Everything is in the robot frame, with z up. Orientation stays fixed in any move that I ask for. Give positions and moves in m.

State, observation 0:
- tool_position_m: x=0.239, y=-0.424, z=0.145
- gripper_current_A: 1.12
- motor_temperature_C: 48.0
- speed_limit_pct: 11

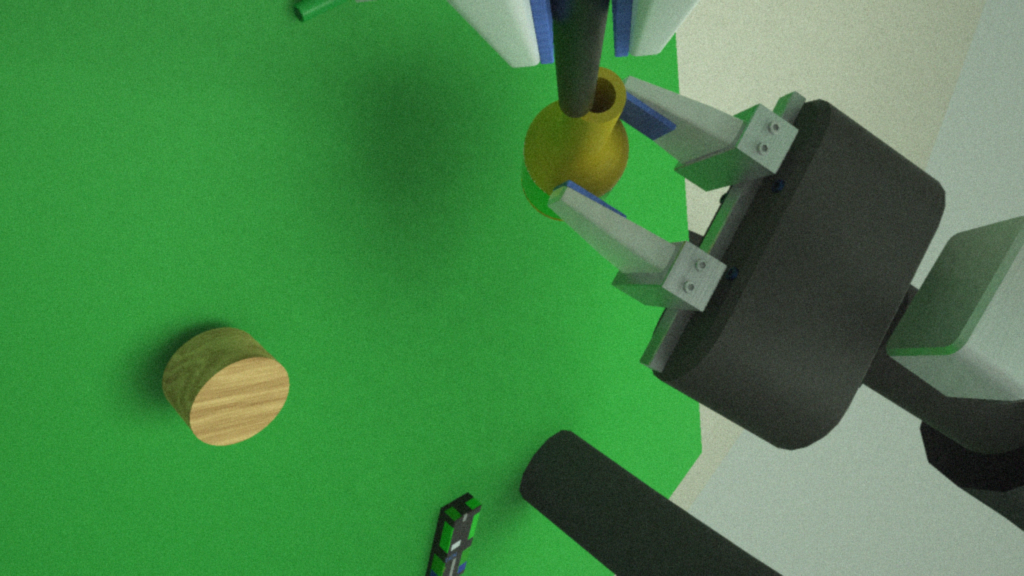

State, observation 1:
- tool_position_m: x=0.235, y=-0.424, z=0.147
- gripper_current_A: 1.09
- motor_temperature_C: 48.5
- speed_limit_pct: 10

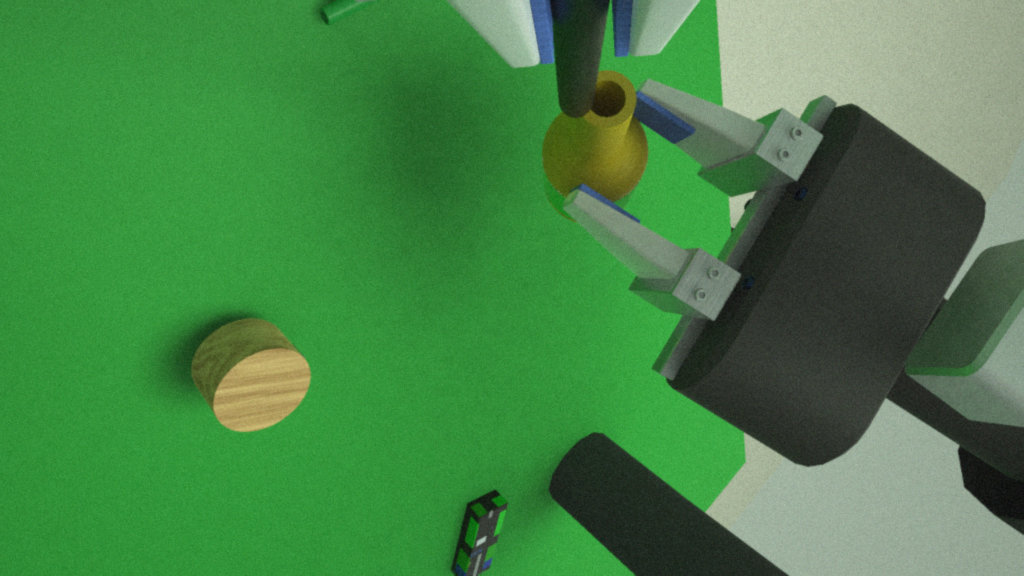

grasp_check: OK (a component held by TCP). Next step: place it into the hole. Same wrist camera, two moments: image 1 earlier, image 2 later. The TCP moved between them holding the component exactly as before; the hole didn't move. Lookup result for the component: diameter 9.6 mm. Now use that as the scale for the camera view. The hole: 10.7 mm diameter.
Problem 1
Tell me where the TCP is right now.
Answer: x=0.235, y=-0.424, z=0.147
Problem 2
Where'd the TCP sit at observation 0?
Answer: x=0.239, y=-0.424, z=0.145
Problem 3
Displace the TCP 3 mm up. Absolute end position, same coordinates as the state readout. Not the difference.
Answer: x=0.235, y=-0.424, z=0.150
